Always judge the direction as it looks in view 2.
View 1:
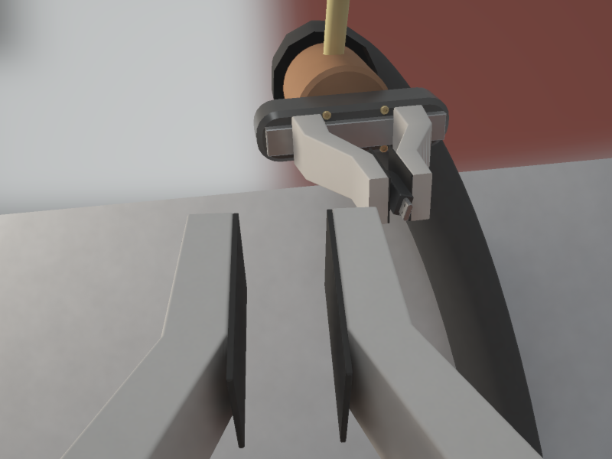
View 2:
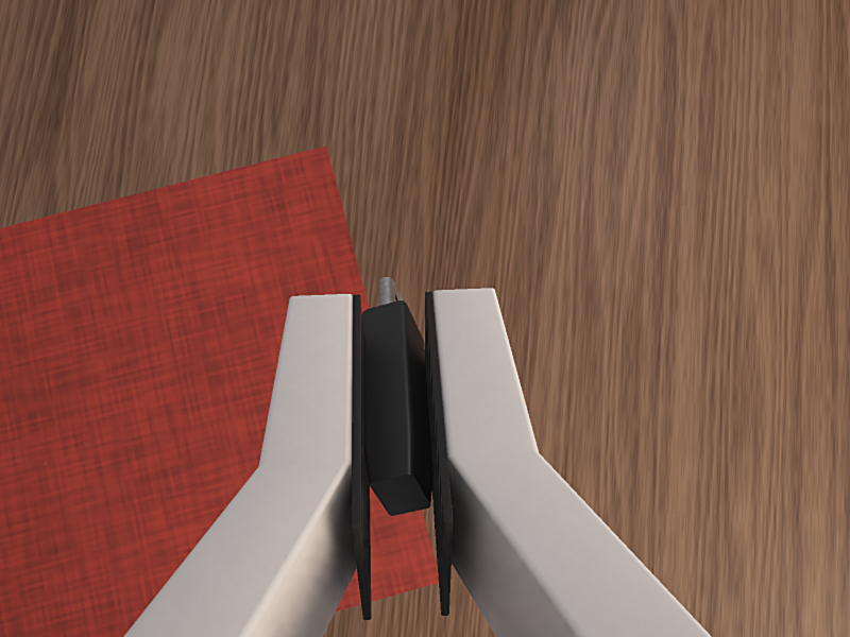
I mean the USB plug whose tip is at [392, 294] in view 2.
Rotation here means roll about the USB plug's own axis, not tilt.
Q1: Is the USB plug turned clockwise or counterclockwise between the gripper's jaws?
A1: Counterclockwise
